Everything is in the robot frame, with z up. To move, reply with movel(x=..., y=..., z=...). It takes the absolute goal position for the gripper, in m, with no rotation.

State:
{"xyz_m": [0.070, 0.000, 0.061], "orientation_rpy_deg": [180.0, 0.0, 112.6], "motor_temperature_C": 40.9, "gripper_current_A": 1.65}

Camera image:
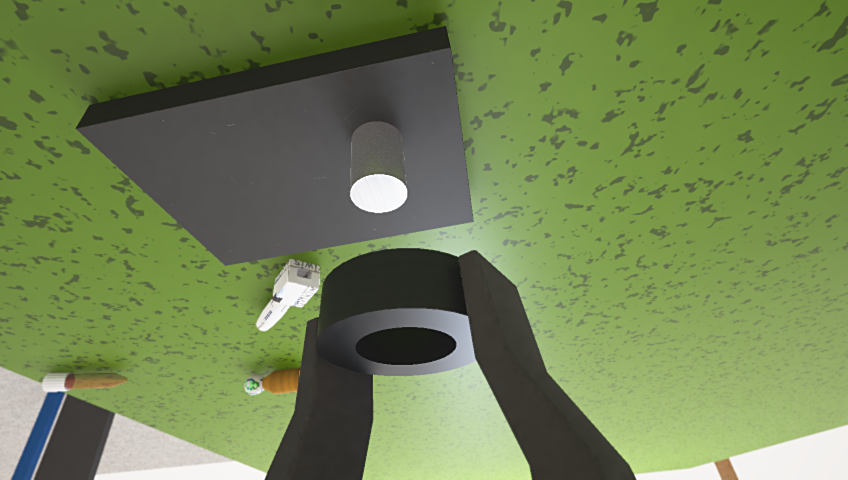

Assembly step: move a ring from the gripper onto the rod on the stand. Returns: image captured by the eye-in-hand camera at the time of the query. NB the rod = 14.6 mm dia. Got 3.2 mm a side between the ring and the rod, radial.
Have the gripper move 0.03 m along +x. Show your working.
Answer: Now at [0.070, 0.000, 0.061]
Move by [0.030, 0.000, 0.000]
x: 0.070 + 0.030 = 0.100
y: 0.000 + 0.000 = 0.000
z: 0.061 + 0.000 = 0.061
=> movel(x=0.100, y=0.000, z=0.061)
